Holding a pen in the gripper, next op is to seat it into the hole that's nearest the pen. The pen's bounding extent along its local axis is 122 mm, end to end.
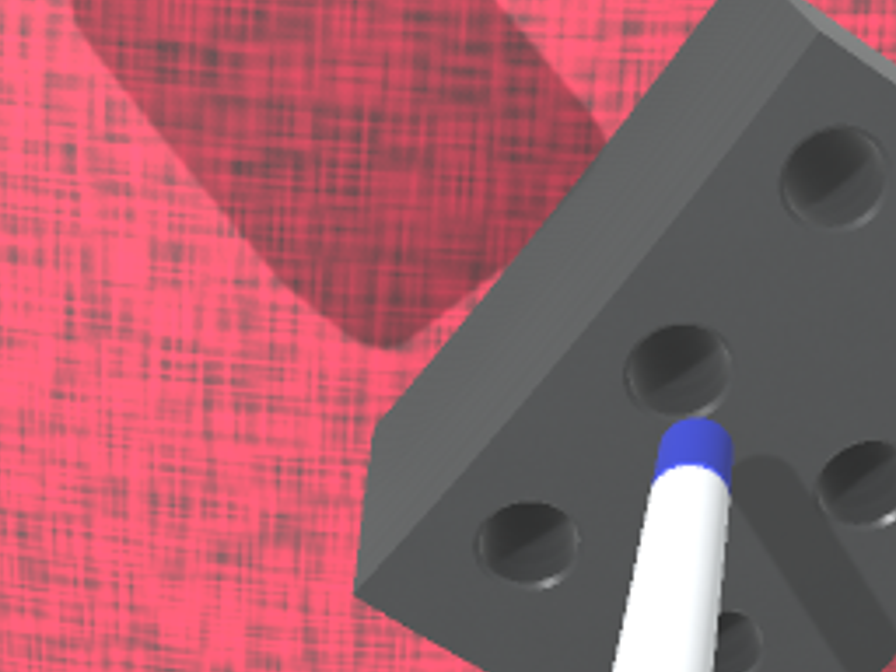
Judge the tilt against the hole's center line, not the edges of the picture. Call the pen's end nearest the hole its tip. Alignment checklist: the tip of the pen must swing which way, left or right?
left

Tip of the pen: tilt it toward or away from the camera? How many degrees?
Toward, 6°

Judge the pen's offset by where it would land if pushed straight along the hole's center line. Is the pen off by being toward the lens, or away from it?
Away from the lens, 1 mm.

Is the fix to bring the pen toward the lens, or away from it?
Toward the lens, 1 mm.
